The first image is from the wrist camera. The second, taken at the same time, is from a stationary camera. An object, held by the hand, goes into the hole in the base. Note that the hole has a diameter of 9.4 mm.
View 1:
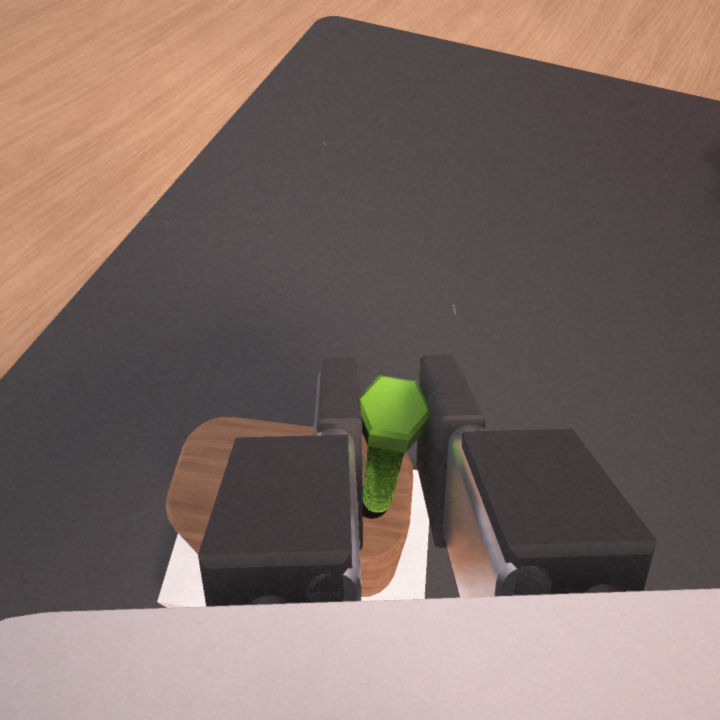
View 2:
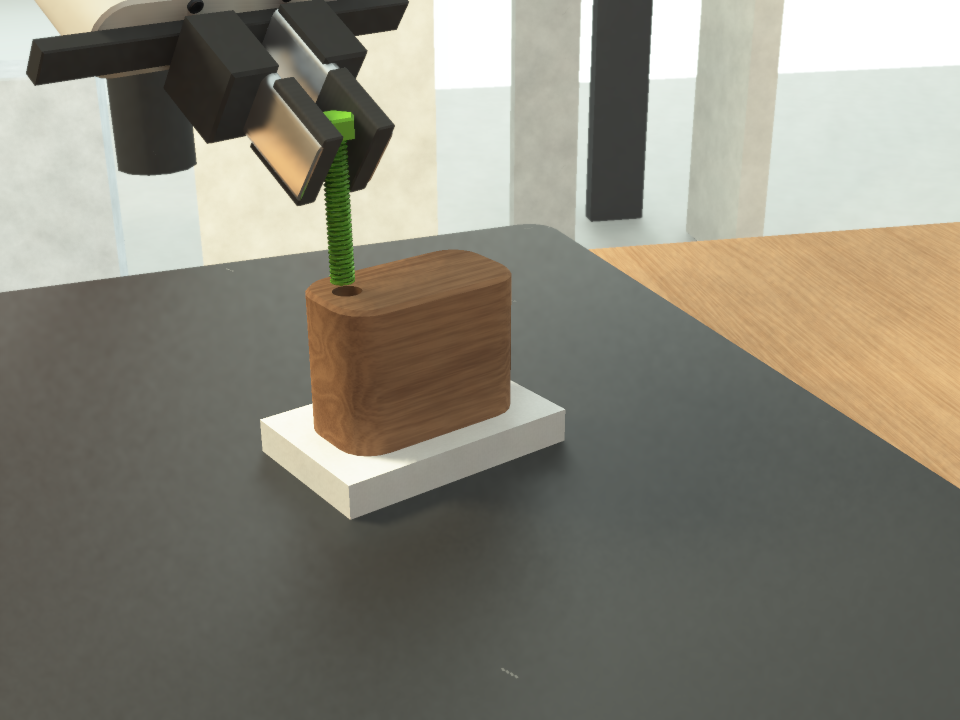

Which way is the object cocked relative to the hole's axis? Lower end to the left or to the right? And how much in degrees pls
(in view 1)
left, 1 degree

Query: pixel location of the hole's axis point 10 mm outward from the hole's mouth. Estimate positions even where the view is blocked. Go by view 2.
[345, 260]

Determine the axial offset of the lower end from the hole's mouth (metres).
0.0034 m

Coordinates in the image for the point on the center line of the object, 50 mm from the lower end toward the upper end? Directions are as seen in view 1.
[393, 408]

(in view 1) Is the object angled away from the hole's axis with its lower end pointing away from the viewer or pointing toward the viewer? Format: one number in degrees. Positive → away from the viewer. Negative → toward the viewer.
0

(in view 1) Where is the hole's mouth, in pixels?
[371, 501]

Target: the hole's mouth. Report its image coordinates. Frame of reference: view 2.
[347, 291]

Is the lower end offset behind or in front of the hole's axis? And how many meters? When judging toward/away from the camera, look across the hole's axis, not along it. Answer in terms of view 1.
in front, 0.0001 m

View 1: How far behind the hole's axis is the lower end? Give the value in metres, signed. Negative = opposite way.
-0.0001

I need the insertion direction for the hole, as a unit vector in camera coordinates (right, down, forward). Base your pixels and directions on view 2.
[0.00, 0.92, 0.40]

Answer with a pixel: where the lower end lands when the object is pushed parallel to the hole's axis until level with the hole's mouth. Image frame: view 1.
[376, 502]

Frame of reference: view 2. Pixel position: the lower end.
[342, 281]

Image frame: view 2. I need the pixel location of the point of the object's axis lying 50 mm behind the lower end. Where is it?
[332, 120]

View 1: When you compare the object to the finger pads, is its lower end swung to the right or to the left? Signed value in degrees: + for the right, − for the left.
-1

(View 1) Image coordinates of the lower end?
[377, 498]

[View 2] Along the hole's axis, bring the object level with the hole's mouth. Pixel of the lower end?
[343, 292]
